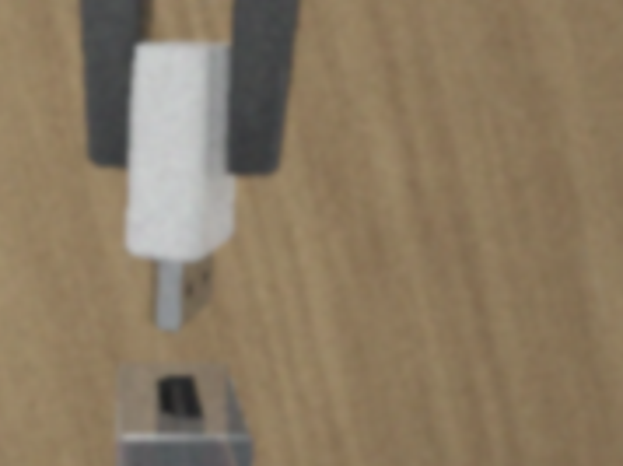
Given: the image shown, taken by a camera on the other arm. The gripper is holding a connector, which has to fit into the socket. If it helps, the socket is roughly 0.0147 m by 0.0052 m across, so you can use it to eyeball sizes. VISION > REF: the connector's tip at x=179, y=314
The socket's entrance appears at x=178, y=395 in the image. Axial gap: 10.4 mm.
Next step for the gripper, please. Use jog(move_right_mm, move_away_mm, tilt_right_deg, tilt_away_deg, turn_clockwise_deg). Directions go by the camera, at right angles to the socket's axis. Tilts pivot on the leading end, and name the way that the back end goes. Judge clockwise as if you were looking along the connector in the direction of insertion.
jog(0.0, -0.1, -1, -1, -22)
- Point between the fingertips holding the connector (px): x=182, y=171
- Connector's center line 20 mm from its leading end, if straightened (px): x=180, y=155
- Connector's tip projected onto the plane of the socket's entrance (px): x=178, y=394
